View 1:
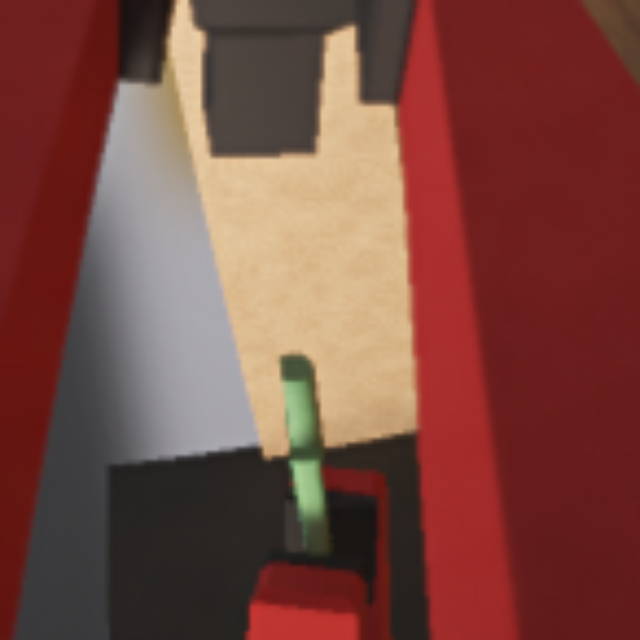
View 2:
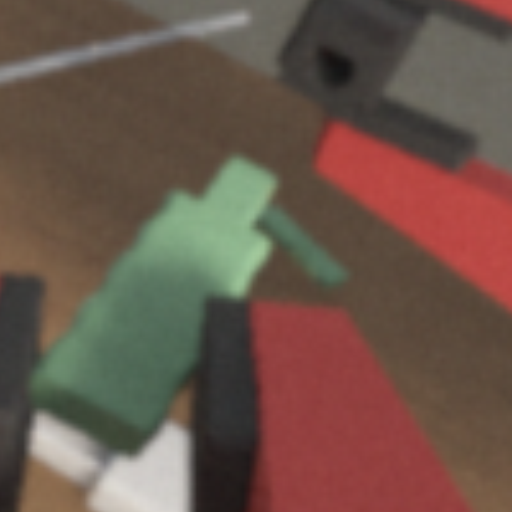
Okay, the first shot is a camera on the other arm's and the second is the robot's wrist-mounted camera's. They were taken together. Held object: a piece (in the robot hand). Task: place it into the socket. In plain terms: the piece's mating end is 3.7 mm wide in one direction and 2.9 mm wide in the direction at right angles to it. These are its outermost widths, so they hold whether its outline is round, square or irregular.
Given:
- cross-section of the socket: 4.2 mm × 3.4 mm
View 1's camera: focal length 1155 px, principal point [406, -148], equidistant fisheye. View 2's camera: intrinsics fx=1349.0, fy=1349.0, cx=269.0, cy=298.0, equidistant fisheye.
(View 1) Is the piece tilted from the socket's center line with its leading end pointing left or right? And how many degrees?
8 degrees left
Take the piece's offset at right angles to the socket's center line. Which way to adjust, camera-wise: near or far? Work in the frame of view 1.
Near.
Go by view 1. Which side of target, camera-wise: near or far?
Far.
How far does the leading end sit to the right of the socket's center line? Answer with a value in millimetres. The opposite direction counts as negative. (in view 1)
3.7
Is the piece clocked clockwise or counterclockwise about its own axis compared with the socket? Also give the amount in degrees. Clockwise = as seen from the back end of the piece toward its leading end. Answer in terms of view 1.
Unclear from this view: probably between 9 degrees clockwise and 19 degrees counterclockwise. I'd look again from closer, or from another side.
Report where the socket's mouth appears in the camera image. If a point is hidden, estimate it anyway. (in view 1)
[257, 128]
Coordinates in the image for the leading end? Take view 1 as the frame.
[292, 367]
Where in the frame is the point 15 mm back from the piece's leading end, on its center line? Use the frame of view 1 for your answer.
[308, 477]
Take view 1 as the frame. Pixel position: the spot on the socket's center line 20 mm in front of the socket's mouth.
[248, 334]
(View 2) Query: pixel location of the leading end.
[249, 178]
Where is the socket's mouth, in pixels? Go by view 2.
[331, 65]
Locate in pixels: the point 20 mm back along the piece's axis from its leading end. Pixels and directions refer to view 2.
[154, 315]
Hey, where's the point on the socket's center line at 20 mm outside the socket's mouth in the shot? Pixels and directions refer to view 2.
[290, 120]
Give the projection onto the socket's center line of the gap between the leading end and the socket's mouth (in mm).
24.4
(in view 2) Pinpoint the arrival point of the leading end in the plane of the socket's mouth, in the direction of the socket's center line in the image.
[306, 100]
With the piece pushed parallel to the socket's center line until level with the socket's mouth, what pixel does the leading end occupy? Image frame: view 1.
[309, 124]
